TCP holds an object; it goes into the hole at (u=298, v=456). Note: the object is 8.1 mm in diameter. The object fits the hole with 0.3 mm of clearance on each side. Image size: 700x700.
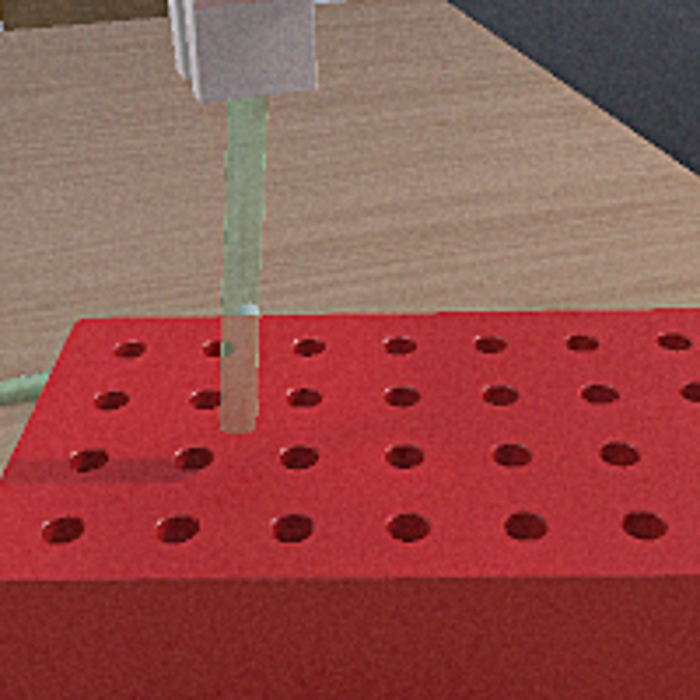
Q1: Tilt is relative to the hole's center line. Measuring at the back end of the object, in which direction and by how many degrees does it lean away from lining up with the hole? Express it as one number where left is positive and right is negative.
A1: -7°
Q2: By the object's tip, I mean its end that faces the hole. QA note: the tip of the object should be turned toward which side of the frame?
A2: Right
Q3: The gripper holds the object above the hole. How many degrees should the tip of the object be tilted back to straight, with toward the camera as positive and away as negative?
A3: -18°
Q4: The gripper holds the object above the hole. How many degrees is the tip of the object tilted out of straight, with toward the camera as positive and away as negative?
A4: +18°
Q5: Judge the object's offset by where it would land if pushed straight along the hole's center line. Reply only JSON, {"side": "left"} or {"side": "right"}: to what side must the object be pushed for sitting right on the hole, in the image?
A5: {"side": "right"}
